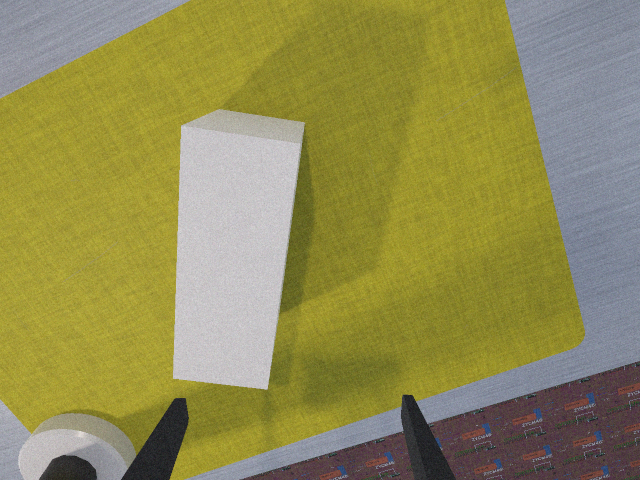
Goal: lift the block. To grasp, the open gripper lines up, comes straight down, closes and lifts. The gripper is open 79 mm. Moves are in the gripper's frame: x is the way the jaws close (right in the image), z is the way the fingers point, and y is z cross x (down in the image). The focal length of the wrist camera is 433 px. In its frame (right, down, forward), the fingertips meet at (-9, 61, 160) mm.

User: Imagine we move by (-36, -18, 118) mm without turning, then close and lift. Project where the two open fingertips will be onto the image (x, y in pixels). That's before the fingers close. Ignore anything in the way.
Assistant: (177, 242) and (308, 240)

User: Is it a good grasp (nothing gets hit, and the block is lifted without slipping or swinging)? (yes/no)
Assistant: yes
